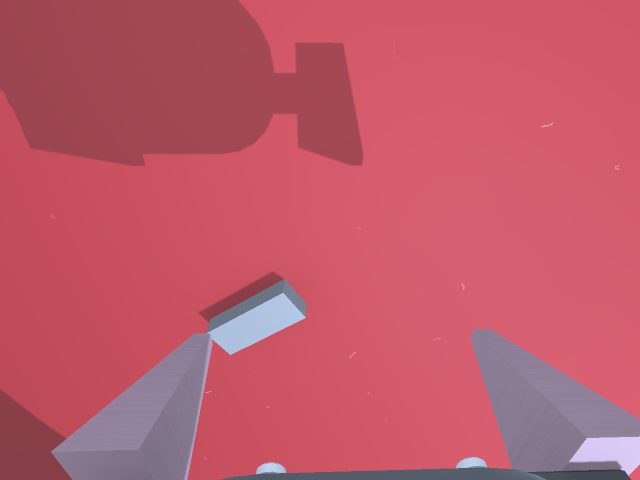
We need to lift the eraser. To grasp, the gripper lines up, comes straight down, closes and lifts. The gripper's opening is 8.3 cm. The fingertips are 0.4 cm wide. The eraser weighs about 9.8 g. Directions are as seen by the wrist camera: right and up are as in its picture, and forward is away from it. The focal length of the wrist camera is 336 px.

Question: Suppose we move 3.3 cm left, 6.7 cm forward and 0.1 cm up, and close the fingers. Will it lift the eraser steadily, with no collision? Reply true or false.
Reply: false
